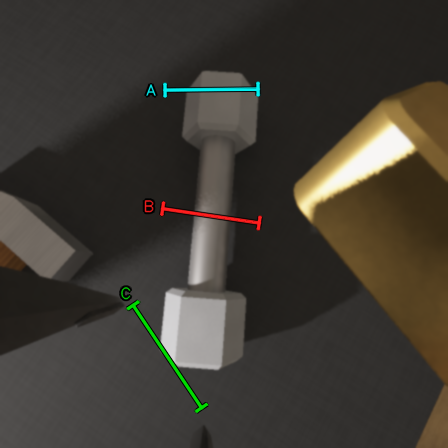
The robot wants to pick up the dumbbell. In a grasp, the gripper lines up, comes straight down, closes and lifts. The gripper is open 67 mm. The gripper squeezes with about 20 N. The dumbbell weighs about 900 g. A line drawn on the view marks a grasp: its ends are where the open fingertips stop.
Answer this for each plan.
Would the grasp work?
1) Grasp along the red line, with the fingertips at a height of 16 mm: Yes.
